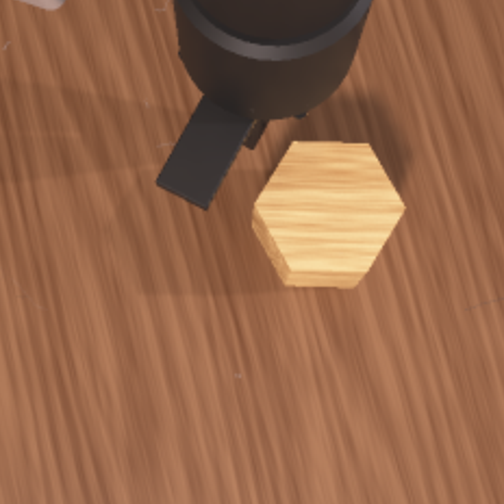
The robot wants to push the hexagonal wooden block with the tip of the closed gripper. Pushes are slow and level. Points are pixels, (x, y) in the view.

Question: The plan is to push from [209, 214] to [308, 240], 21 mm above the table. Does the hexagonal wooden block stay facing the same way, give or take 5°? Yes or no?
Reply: No
